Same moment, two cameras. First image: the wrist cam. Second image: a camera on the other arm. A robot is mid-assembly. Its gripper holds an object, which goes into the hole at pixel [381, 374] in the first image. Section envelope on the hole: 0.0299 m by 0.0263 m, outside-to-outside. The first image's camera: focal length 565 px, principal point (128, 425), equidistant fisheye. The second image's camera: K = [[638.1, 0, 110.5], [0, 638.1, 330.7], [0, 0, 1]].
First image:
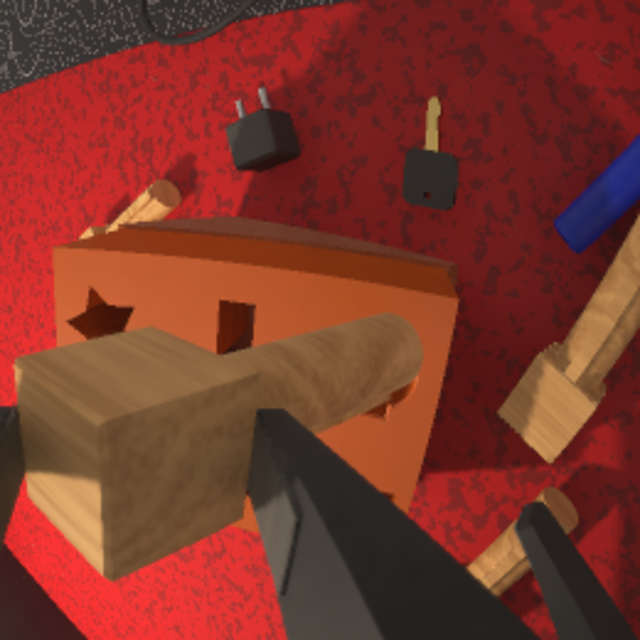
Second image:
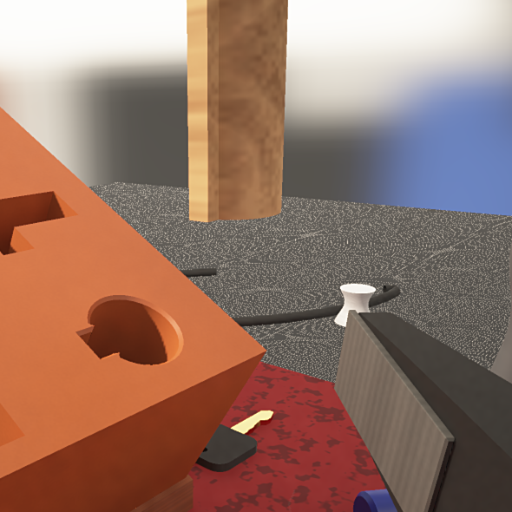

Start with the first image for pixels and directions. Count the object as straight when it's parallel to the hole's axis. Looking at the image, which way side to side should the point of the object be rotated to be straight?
Left

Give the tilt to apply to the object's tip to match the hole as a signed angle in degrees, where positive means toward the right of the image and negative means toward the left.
-29°

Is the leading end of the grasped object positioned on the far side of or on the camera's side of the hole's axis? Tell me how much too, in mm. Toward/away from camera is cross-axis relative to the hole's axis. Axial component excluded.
camera's side, 21 mm

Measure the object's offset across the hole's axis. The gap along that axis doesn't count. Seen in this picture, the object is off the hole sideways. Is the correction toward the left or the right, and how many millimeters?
Toward the left, 2 mm

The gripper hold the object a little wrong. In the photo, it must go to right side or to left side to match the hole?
Left side

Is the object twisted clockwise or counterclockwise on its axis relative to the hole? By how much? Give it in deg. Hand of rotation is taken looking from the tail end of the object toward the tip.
0°
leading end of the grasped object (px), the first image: (390, 350)
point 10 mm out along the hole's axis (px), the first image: (380, 384)
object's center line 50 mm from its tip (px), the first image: (285, 388)
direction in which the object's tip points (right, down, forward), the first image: [0.82, -0.27, 0.50]
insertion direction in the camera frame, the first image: [0.44, -0.41, 0.80]
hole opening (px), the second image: (136, 328)
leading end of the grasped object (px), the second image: (236, 211)
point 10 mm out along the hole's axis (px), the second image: (147, 301)
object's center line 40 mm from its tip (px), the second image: (237, 46)
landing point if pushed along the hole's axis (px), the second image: (186, 311)
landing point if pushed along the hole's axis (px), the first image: (392, 321)

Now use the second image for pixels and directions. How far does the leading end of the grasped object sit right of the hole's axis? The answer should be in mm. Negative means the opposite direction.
11

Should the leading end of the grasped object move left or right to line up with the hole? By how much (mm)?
left, 11 mm

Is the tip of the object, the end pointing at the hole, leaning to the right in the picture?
Yes

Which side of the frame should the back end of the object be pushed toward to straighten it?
Right

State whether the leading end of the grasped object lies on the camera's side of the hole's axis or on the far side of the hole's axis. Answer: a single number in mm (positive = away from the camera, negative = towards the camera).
18

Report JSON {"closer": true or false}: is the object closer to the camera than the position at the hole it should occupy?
{"closer": false}
